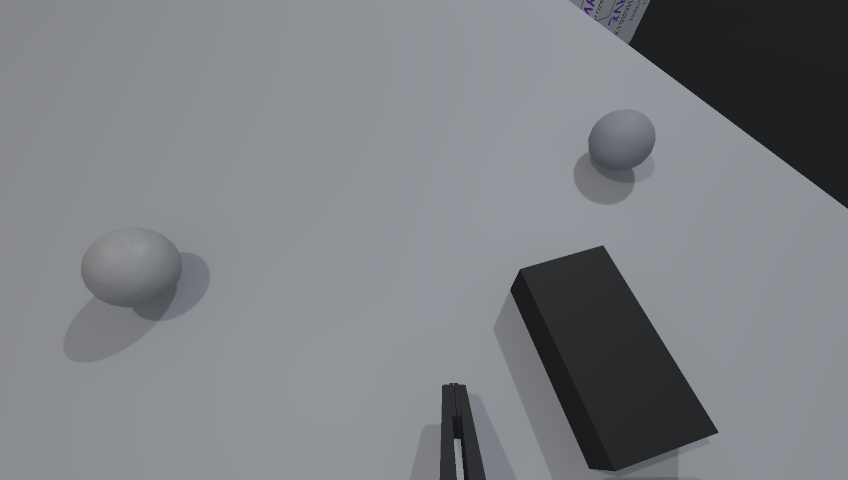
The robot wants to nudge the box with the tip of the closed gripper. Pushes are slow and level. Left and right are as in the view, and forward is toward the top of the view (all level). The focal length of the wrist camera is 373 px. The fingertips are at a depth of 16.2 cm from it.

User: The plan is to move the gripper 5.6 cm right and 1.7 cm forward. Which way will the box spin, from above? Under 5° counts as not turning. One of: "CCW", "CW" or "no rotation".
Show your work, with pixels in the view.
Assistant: The push goes from [453, 393] to [576, 354].
In the view, it goes mostly right.
The center of mass is at [596, 349].
The push's line passes through the center of mass.
Pushing right, through the center of mass, slides it with almost no turn.
Answer: no rotation

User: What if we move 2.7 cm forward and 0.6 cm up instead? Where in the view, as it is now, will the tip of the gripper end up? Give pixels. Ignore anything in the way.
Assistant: [451, 328]
